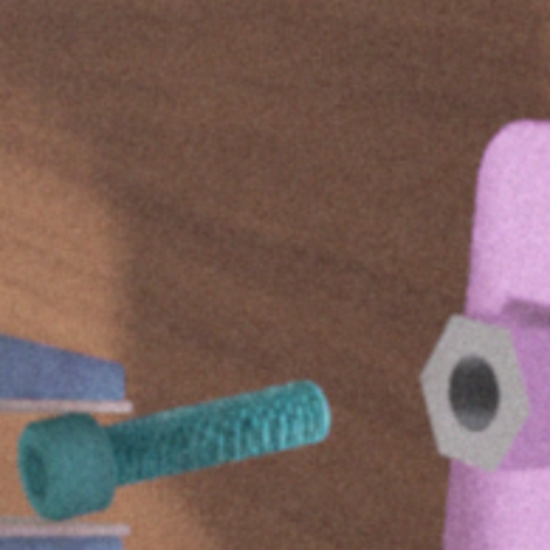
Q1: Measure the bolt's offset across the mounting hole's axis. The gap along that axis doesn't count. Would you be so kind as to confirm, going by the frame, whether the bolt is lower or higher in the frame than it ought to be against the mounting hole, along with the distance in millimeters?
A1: Lower, 1 mm

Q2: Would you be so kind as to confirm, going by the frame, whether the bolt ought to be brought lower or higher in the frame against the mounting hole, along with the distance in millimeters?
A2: Higher, 1 mm

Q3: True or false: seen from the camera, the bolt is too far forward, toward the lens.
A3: True

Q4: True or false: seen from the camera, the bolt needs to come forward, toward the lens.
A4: False

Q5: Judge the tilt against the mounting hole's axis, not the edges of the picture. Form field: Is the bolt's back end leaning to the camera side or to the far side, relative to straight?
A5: The back end leans 3° to the far side.

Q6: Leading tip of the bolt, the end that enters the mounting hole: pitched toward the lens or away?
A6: Toward the lens

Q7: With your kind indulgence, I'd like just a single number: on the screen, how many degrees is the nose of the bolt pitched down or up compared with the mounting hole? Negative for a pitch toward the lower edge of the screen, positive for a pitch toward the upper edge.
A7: +8°

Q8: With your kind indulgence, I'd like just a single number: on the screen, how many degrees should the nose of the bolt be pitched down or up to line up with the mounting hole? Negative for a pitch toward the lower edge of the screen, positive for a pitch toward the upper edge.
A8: -8°
